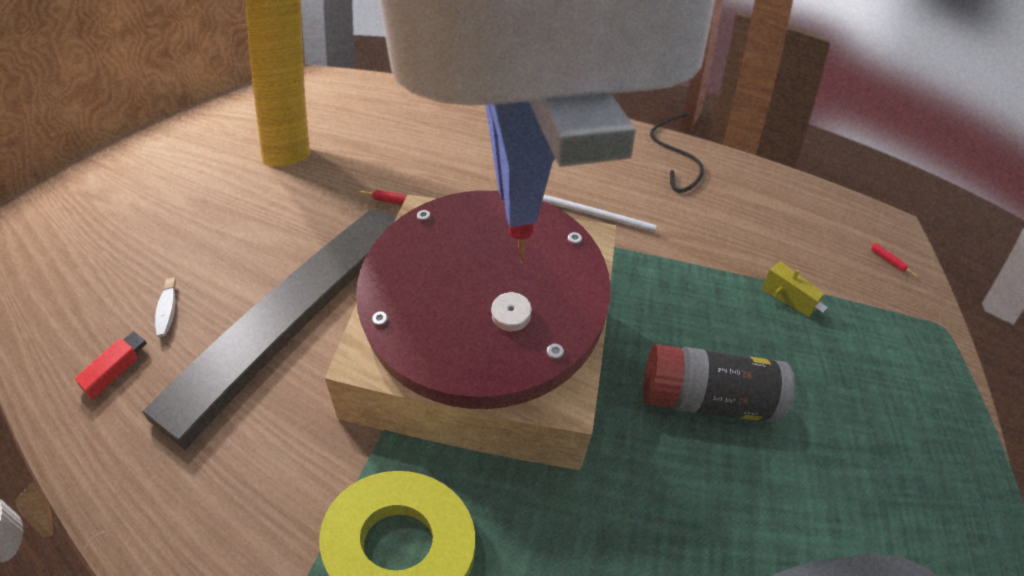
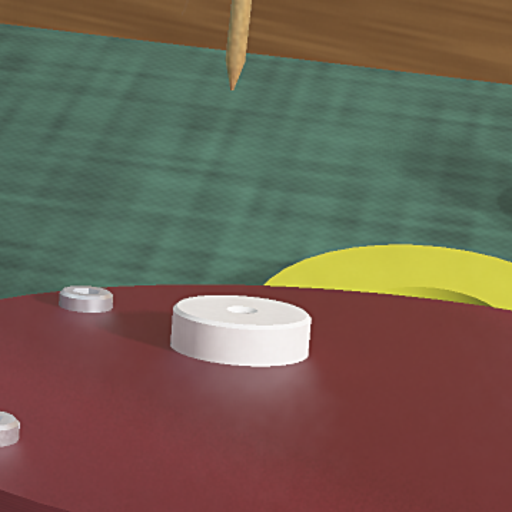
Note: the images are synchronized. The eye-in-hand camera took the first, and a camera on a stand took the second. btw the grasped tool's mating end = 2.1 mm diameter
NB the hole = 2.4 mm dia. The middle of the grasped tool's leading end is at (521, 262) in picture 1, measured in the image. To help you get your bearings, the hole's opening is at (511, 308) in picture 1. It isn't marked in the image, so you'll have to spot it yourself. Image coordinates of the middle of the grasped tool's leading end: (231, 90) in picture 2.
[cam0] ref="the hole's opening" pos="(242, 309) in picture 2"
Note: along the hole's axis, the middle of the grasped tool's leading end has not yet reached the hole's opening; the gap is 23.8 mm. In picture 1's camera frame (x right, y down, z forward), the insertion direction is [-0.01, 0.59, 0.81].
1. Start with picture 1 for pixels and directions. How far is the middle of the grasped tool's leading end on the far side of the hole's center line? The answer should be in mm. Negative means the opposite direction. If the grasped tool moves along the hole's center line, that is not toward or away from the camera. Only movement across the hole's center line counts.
+2.7
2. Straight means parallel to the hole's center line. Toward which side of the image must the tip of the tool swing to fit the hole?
Left
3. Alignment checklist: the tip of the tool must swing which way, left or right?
left
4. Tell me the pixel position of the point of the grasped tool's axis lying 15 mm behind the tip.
(521, 231)
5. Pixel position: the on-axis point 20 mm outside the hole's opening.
(511, 275)
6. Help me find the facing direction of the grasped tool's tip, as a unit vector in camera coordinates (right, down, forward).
[0.02, 0.61, 0.79]
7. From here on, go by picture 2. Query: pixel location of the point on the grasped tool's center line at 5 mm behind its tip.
(237, 42)
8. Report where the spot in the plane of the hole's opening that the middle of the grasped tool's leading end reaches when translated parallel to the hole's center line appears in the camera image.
(214, 313)
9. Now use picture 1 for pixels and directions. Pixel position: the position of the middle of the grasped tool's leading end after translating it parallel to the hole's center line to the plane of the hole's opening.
(520, 302)
